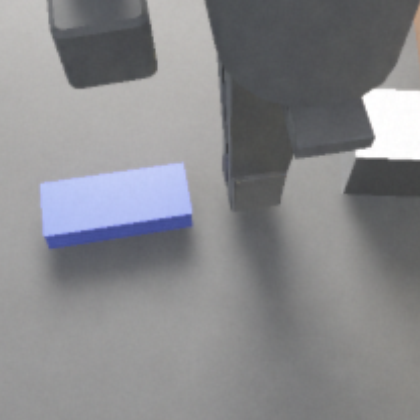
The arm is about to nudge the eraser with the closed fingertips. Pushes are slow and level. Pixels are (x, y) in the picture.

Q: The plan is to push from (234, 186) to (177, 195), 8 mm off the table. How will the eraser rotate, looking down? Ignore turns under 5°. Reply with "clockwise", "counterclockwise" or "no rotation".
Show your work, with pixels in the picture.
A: In the picture, it goes mostly left.
The center of mass is at (117, 205).
The push's line passes through the center of mass.
Pushing left, through the center of mass, slides it with almost no turn.
Answer: no rotation
